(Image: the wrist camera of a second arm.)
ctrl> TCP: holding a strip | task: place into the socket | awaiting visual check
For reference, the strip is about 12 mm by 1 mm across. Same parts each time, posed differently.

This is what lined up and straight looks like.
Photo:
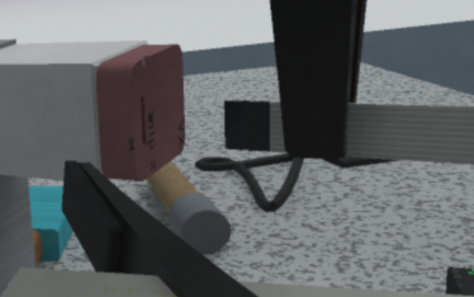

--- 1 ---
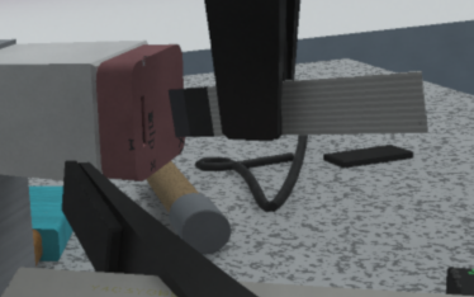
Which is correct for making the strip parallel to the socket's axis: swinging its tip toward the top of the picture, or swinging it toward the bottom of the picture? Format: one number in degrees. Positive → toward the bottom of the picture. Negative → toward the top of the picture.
-4
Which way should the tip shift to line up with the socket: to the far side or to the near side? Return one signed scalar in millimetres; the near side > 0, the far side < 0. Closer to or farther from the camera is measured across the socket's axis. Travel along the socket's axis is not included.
-4.5
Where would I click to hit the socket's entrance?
(143, 121)

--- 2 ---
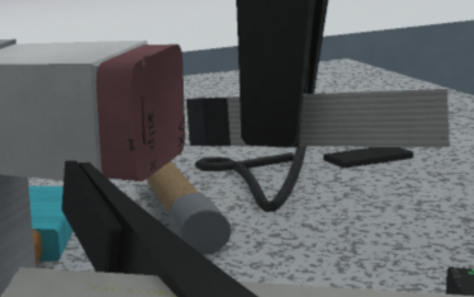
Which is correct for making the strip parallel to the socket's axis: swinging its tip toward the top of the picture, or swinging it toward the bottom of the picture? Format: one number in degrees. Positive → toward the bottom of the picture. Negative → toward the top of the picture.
-3
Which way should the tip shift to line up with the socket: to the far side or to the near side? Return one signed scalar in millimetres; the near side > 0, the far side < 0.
2.2
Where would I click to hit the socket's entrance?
(143, 121)

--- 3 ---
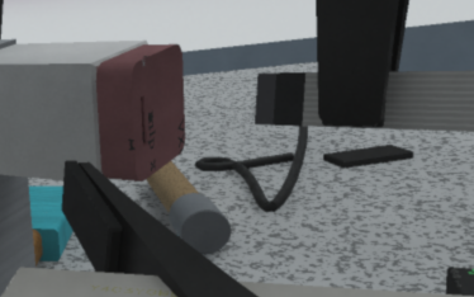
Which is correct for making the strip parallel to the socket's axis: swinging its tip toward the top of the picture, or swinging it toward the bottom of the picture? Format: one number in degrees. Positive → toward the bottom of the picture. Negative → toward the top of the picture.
-1
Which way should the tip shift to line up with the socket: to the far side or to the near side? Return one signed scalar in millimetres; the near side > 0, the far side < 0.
-1.9
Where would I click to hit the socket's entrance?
(143, 121)

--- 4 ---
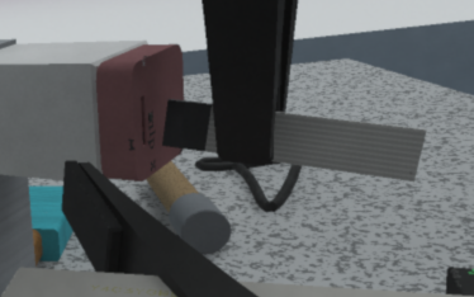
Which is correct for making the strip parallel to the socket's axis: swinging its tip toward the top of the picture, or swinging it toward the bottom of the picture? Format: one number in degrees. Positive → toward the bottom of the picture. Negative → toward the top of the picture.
5
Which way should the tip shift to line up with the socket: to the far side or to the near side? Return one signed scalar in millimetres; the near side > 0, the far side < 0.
-3.8
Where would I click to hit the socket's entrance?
(143, 121)

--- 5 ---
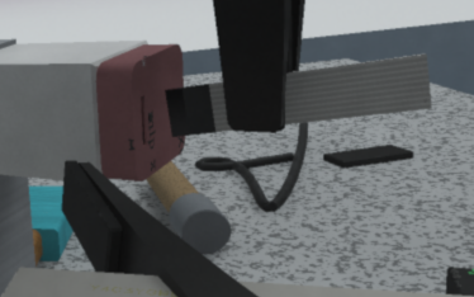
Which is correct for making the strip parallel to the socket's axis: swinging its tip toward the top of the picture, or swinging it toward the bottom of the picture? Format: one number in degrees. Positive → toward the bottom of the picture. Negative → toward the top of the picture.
-10
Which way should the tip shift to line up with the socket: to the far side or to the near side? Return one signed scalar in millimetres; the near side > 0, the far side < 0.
-4.5
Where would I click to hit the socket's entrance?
(143, 121)

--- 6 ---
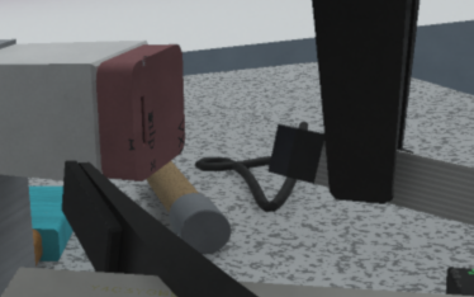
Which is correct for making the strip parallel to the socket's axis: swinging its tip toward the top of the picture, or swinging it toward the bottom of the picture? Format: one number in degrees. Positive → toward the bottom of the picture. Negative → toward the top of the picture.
11
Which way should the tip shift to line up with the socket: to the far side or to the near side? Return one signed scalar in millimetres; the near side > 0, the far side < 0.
2.5
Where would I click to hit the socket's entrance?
(143, 121)
